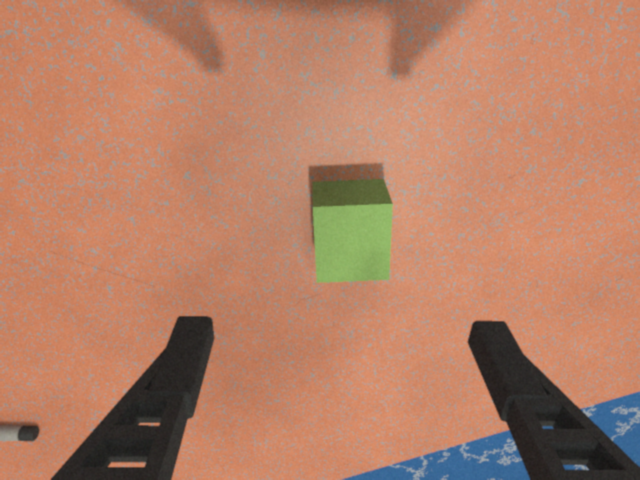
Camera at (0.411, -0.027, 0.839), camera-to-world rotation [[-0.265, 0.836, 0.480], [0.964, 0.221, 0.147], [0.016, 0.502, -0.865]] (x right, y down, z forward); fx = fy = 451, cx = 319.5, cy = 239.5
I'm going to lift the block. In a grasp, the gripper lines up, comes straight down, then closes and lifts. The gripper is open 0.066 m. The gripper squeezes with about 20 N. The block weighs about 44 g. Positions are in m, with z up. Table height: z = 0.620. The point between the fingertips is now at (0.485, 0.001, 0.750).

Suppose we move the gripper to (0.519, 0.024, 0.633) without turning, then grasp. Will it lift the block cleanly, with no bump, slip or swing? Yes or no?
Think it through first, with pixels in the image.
Open fingertips: (289, 234) and (414, 237)
Their height above the table: 0.013 m
Way in: clear.
The fingers overlap it by 0.018 m from their tips.
Width at the pads: 0.037 m
Once gripped, the pads press on it about 5° from head-on.
Weight: about 44 g
Center of mass: (350, 230), 0.005 m horizontally from the middle of where it's gripped
The pads can hold that.
Answer: Yes
